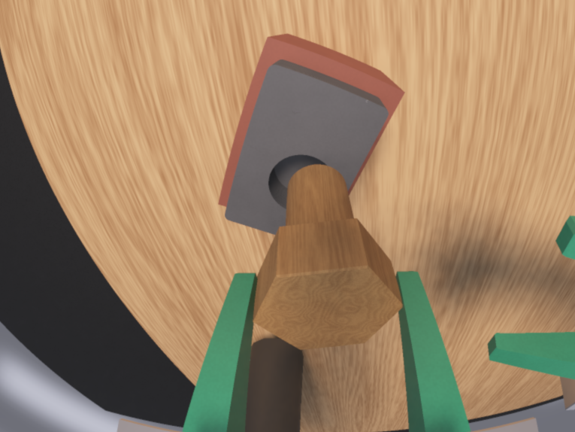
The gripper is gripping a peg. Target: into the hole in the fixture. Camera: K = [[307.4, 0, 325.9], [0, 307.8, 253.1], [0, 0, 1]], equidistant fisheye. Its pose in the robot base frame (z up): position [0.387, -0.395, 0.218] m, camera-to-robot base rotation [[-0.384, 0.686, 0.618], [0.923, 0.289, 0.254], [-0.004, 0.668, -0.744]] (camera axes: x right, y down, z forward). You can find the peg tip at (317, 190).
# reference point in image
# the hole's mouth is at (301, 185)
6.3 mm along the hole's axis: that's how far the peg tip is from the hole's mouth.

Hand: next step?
Tilt the peg's back end 5 deg left and 2 deg to the near side, pivoting on its tip. Move the peg 0.0071 m left and 0.0017 m to the far side. Then slide it straight in.
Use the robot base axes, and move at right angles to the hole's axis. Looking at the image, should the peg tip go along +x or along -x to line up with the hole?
+x
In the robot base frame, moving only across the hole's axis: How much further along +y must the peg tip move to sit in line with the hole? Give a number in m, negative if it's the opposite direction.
-0.0064
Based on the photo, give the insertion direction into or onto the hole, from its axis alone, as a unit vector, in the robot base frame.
[0.00, 0.00, -1.00]
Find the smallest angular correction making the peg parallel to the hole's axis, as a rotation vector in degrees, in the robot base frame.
[5, -1, 0]
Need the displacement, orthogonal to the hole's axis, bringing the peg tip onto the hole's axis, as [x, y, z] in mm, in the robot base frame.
[3.6, -6.4, 0.0]
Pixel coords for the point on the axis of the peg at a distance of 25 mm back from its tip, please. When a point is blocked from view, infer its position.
(320, 226)
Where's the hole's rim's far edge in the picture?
(299, 212)
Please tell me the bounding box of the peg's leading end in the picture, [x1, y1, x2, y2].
[287, 164, 346, 214]
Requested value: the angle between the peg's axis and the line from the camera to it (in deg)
33
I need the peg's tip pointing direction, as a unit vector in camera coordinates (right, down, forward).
[-0.07, -0.70, 0.71]
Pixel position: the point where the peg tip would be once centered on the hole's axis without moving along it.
(300, 192)
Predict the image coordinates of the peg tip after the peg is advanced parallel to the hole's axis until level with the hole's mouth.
(317, 183)
